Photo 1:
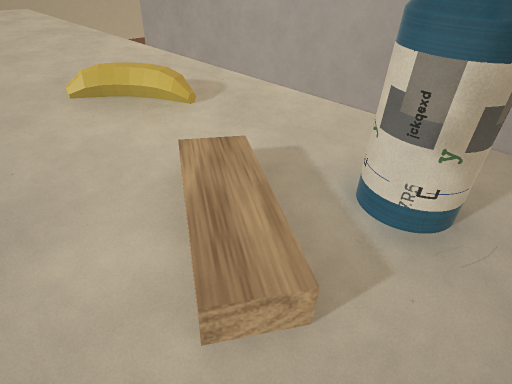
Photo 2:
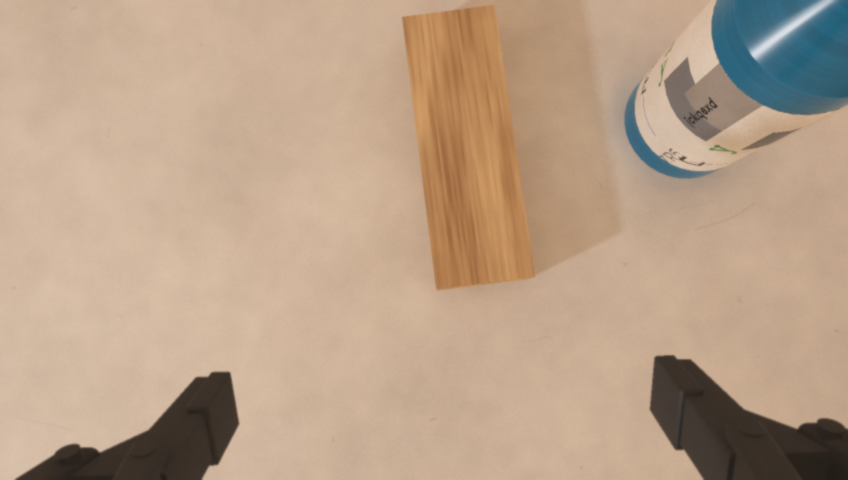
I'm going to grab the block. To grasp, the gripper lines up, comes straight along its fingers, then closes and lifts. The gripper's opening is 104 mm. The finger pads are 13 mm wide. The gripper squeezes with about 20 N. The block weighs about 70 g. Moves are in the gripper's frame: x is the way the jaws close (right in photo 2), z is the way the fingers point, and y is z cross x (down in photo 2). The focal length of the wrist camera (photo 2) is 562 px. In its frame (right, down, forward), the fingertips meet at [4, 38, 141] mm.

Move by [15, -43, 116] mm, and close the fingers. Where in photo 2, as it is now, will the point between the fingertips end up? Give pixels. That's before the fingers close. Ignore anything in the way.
[467, 147]

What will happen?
The fingers miss it, and close on air.

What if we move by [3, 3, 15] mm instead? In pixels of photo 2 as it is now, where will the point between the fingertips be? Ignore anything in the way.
[450, 369]

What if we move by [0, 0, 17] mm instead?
[440, 356]

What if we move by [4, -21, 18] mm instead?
[453, 284]

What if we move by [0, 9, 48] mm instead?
[439, 334]

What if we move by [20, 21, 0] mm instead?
[522, 456]

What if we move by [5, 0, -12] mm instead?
[464, 417]

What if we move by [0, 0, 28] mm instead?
[439, 338]
